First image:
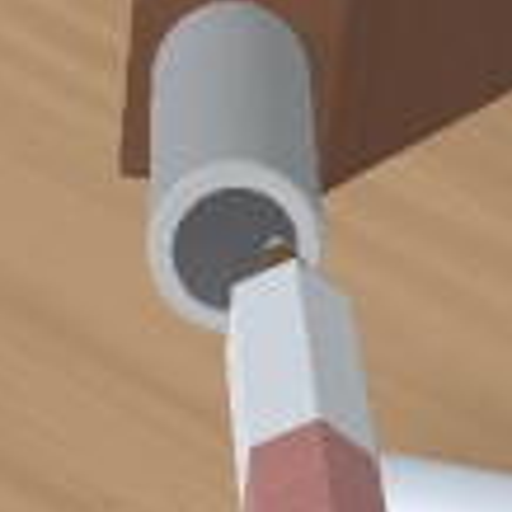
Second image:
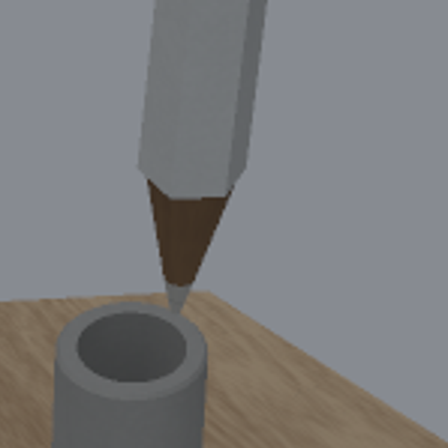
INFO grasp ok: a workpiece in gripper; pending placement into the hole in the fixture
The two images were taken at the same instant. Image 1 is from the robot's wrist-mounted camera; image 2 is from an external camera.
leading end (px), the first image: [276, 243]
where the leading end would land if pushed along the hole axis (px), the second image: [172, 364]
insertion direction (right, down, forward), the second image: [-0.08, 0.87, 0.49]

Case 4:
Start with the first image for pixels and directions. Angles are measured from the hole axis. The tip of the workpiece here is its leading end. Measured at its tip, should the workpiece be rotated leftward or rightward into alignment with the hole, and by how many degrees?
Rightward, 1.6°

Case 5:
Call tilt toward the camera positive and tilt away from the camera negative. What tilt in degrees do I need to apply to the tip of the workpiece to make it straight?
+2.2°

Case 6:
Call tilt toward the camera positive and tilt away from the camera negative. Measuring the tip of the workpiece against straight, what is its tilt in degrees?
-2.2°
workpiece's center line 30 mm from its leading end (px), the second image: [204, 56]
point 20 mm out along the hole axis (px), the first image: [238, 353]
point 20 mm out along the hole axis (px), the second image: [140, 181]
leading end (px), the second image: [175, 310]
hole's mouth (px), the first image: [235, 251]
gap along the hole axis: 6.5 mm
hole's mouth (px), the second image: [132, 347]
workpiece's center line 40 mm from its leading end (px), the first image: [303, 447]
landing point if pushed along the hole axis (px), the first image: [274, 212]

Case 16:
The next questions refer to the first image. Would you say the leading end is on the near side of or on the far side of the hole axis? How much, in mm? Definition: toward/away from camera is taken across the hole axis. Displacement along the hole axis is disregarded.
near side, 3.1 mm
